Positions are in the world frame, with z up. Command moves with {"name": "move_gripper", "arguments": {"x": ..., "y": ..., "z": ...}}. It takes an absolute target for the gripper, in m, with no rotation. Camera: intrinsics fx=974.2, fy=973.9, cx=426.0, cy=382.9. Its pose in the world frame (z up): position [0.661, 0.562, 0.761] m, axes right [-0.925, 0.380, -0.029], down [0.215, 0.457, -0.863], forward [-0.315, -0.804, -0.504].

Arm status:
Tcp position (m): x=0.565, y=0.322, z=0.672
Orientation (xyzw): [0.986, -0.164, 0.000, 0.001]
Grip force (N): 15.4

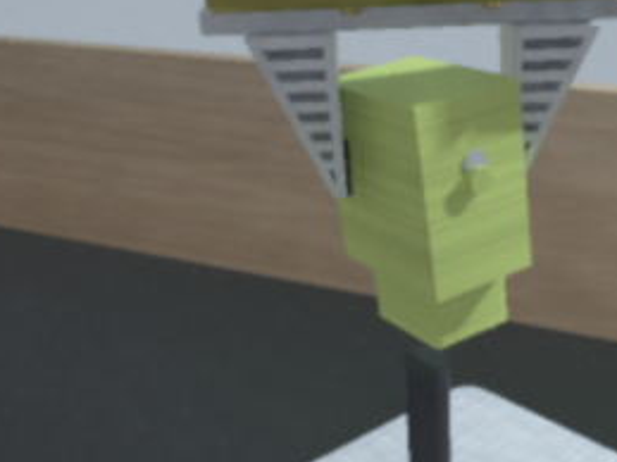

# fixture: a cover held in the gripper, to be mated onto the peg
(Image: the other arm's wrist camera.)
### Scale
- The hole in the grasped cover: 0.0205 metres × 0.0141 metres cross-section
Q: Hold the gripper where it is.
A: {"name": "move_gripper", "arguments": {"x": 0.565, "y": 0.322, "z": 0.672}}
